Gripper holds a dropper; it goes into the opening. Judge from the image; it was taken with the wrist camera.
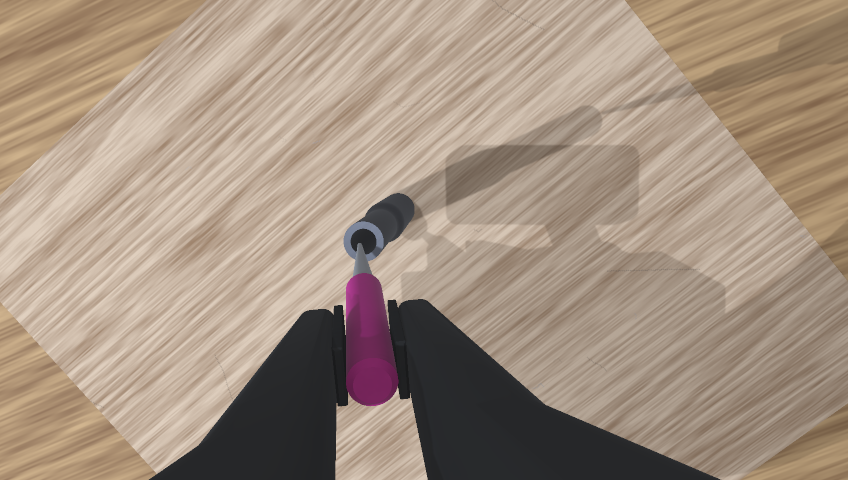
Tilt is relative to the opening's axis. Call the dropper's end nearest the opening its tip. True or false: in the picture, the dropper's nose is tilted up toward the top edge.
True
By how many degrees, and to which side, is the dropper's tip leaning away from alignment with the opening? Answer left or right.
10 degrees, left
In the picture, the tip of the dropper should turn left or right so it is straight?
right
